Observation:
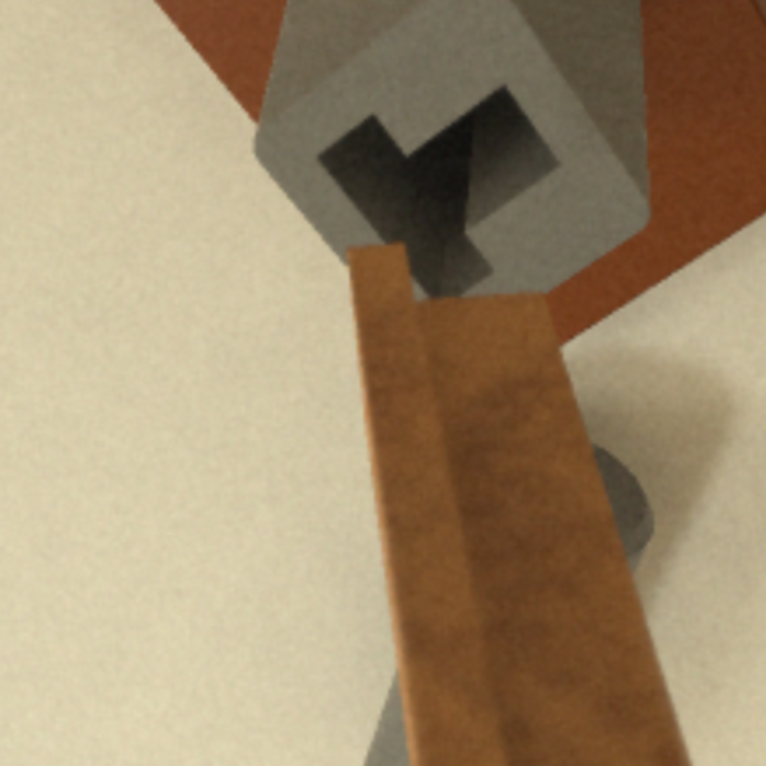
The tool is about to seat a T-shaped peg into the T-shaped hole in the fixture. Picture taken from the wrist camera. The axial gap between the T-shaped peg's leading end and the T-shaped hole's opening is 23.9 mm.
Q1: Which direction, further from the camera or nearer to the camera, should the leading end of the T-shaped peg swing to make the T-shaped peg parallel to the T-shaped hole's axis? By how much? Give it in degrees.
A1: Nearer, 7°
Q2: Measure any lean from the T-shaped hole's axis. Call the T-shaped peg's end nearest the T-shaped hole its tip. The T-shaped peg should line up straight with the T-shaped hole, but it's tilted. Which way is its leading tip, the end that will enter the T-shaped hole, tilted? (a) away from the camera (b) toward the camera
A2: a
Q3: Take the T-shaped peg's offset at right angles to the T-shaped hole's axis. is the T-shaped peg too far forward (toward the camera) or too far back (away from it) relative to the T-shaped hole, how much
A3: too far back, 1 mm
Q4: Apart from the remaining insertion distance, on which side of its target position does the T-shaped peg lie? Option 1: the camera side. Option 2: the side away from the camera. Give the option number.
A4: 2
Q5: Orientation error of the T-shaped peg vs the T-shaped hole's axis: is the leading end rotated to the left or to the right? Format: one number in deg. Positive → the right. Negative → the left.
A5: -8
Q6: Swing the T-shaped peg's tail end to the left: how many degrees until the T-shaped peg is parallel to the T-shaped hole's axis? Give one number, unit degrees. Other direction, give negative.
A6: 8
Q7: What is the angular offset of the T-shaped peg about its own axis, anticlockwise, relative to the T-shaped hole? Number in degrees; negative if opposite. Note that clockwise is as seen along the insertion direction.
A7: -35
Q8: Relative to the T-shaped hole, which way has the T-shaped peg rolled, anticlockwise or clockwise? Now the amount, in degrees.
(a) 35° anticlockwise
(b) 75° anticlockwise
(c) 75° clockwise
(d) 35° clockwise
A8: d
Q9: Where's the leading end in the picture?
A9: (450, 336)
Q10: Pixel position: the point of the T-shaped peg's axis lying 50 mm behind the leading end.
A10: (526, 679)
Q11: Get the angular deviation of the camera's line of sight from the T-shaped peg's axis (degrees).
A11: 24°
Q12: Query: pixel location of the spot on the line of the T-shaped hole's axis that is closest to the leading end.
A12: (441, 324)
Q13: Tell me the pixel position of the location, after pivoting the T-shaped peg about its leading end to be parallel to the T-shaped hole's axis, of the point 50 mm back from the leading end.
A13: (415, 751)
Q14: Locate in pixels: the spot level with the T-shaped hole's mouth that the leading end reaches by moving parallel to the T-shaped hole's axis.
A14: (462, 193)
